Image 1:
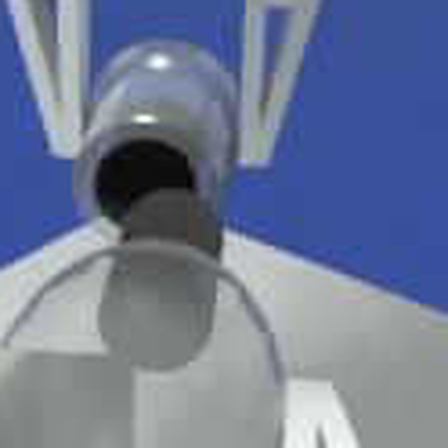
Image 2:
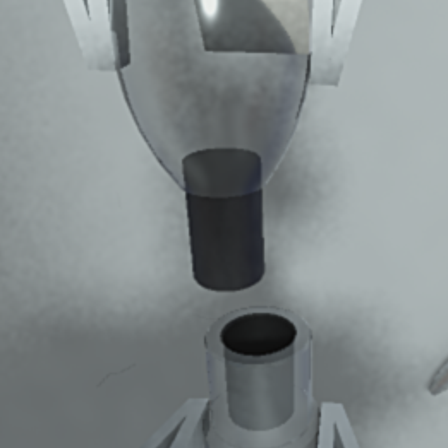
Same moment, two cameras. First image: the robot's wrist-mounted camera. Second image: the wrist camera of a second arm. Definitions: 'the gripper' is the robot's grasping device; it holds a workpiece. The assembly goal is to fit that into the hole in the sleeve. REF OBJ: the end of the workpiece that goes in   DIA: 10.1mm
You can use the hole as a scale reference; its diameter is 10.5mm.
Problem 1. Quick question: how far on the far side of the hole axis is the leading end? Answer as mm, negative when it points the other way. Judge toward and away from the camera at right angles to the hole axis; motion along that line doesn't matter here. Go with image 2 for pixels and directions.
1.4
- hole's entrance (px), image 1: (145, 187)
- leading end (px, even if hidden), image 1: (173, 233)
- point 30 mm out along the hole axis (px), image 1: (104, 331)
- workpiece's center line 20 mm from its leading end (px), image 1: (151, 337)
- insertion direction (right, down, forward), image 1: [0.00, -0.28, 0.96]
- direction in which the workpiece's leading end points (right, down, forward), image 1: [0.00, -0.28, 0.96]
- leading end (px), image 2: (229, 274)
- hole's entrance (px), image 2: (258, 333)
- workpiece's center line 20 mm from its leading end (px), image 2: (220, 138)
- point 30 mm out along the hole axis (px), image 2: (250, 136)
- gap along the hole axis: 9.4 mm
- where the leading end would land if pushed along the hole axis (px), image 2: (233, 329)
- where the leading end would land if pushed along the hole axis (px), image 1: (182, 194)
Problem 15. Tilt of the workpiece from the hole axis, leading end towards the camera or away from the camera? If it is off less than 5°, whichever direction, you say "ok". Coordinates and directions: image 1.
ok
